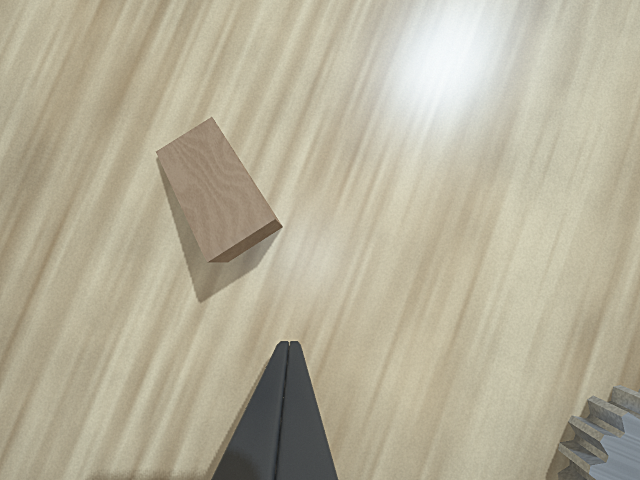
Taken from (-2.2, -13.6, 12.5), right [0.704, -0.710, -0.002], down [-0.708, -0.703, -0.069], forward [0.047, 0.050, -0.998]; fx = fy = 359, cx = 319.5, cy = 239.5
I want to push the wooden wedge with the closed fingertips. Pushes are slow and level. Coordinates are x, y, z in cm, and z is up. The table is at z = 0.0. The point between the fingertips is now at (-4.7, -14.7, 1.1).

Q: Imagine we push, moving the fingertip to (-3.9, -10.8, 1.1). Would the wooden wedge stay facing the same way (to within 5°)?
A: No.

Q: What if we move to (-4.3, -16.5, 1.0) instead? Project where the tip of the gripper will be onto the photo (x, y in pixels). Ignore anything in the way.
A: (338, 377)
